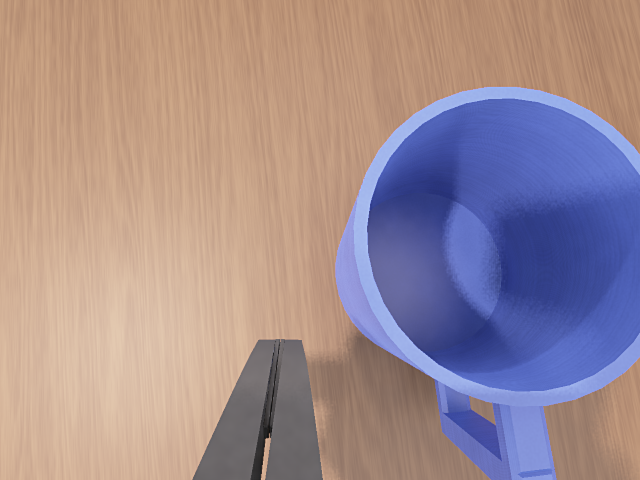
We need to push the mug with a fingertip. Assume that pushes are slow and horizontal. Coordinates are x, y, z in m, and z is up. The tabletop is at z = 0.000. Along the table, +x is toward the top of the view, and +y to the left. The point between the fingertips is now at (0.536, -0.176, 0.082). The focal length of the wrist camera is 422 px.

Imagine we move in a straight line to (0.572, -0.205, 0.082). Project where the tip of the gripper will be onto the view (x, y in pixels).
(375, 223)

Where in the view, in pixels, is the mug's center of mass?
(449, 276)

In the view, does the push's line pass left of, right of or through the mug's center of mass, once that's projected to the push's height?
Left of it

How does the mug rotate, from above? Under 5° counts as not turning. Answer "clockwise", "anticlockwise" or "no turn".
clockwise

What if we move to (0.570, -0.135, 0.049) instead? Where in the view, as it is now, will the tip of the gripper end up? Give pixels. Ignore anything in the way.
(179, 243)

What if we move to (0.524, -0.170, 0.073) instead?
(260, 379)

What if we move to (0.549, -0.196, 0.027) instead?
(336, 300)

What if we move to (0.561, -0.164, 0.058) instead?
(251, 266)
